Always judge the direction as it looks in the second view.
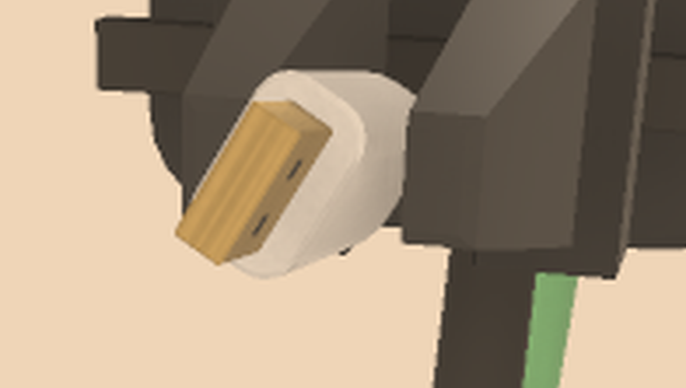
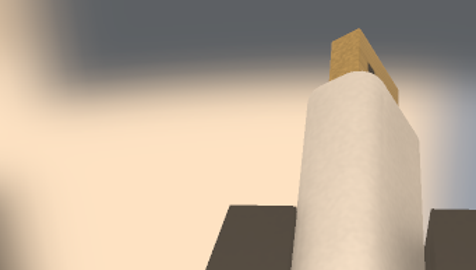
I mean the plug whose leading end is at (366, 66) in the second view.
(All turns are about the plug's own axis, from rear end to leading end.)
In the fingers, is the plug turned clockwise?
no

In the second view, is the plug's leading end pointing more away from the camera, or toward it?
away

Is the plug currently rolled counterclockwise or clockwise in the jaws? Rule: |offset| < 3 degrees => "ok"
counterclockwise
